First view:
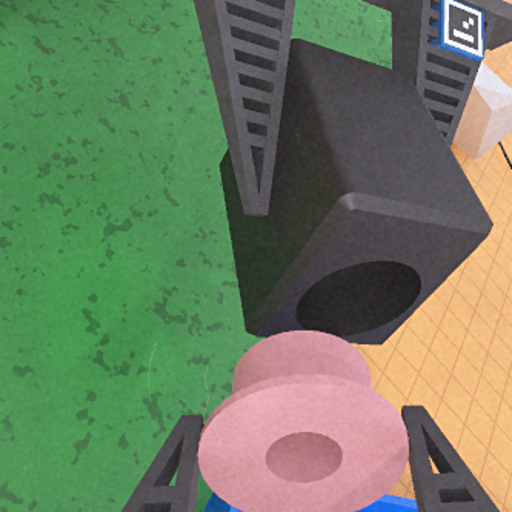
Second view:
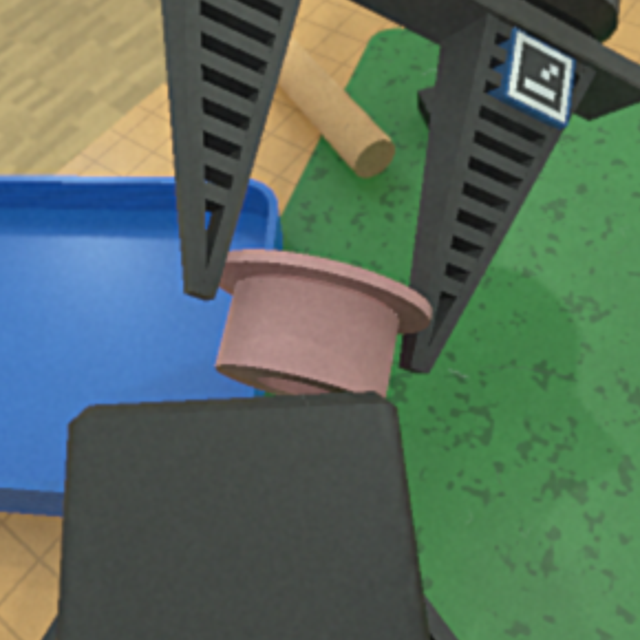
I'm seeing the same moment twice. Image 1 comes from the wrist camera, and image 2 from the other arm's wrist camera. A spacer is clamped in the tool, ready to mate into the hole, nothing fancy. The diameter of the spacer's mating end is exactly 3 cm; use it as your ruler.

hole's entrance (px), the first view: (359, 301)
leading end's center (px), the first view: (301, 381)
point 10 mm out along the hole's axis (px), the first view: (371, 339)
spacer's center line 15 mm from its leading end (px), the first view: (303, 443)
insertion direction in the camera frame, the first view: [-0.22, -0.67, 0.71]
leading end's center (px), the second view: (297, 388)
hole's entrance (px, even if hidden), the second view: (231, 452)
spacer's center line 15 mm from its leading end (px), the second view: (315, 306)
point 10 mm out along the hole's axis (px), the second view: (228, 388)
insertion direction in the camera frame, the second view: [0.05, 0.86, -0.52]
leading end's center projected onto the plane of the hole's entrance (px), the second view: (304, 467)
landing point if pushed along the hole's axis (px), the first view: (289, 327)
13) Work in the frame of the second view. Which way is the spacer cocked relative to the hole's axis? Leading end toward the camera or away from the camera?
away
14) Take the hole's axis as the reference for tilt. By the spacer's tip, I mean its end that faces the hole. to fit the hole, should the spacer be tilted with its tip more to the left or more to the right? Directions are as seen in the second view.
right
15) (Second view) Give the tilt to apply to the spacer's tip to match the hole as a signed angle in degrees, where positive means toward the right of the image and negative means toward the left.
+17°
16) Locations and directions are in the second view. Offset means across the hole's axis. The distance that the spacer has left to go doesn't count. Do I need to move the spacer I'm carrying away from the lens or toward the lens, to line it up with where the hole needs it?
I need to move it toward the lens.
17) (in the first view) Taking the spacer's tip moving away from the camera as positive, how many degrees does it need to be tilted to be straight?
-18°
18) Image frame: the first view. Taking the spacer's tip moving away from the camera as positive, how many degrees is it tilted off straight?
18°
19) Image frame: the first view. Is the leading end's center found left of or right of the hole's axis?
left
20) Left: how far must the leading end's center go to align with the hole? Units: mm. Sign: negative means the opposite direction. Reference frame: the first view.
-17.2
